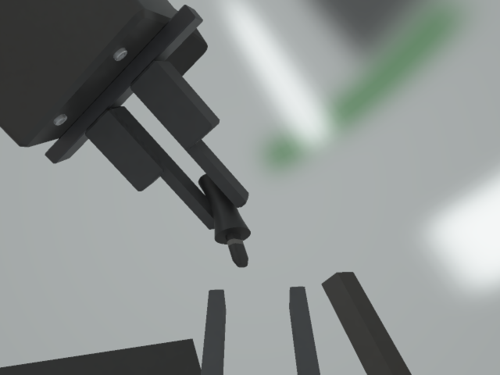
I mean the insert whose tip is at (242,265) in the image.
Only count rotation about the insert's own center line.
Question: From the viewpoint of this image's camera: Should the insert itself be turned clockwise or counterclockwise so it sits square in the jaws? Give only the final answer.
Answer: Clockwise
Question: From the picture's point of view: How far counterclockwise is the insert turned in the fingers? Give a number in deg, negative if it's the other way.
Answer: 10
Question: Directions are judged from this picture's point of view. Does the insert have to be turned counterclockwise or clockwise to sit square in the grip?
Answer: Clockwise
